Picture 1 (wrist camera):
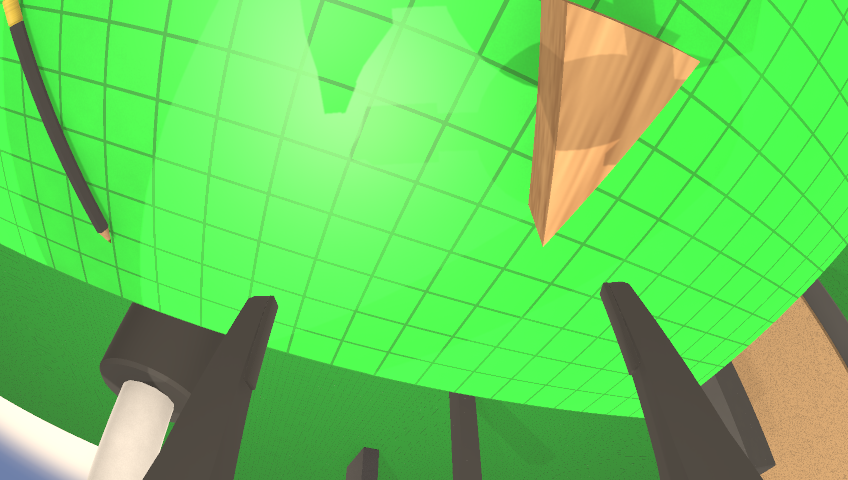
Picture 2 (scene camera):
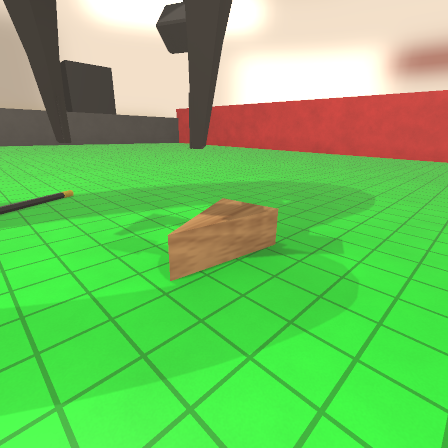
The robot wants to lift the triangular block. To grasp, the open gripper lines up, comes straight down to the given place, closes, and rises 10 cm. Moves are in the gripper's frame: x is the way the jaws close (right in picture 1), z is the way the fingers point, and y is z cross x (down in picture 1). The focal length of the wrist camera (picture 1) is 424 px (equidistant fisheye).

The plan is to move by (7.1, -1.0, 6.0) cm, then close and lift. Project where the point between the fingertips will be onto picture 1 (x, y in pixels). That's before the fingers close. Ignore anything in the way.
(618, 151)

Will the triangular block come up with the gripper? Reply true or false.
true
